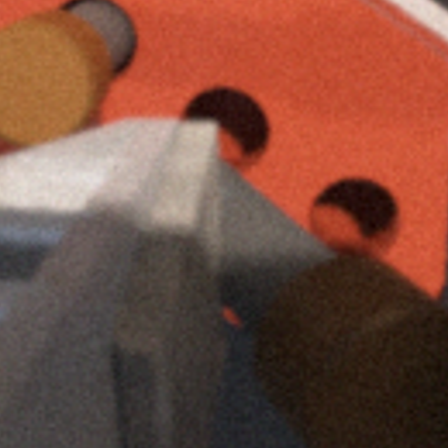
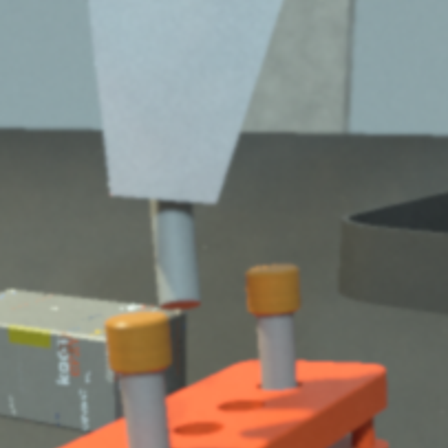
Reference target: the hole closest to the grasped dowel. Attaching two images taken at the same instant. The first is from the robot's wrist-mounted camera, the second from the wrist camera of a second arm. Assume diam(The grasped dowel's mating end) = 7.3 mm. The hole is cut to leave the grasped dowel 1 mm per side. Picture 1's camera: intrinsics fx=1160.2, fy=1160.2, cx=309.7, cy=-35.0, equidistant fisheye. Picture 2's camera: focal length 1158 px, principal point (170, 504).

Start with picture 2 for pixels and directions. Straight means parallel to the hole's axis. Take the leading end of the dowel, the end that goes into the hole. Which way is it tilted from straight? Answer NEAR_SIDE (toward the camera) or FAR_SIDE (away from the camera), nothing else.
NEAR_SIDE

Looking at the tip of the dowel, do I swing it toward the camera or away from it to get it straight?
Away

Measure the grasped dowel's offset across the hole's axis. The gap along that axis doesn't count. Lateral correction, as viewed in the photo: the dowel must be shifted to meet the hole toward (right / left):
Right

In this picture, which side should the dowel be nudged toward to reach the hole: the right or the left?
It should be nudged toward the right.

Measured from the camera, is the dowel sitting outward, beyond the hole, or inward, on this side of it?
Inward

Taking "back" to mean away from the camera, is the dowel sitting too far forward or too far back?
too far forward
